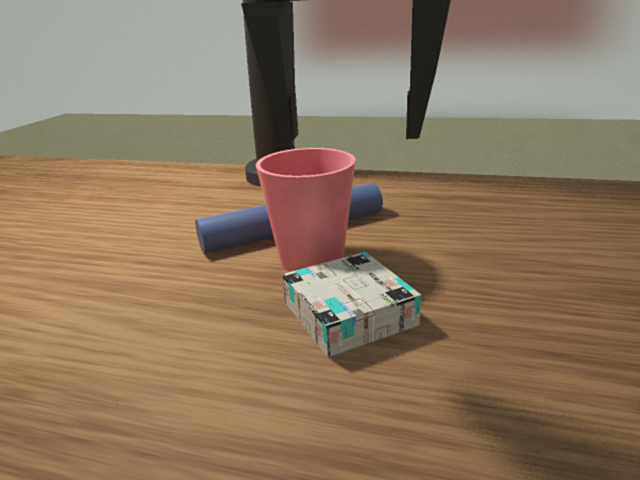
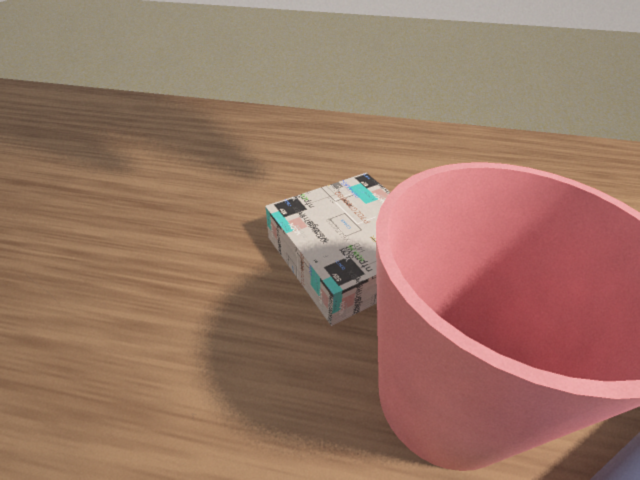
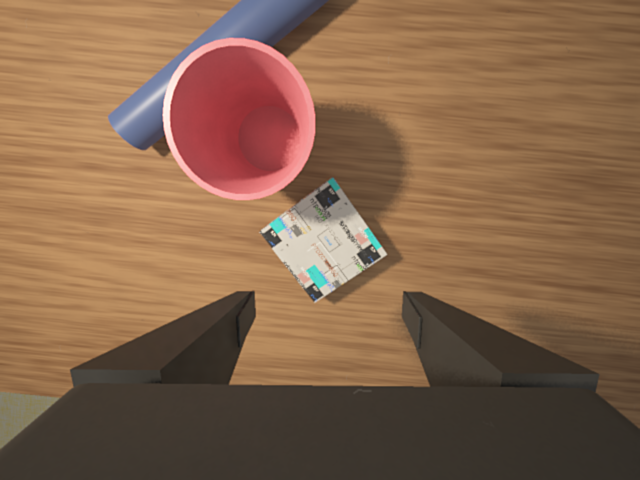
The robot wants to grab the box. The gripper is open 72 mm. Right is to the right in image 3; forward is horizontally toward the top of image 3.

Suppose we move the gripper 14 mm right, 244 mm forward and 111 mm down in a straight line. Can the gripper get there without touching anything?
No
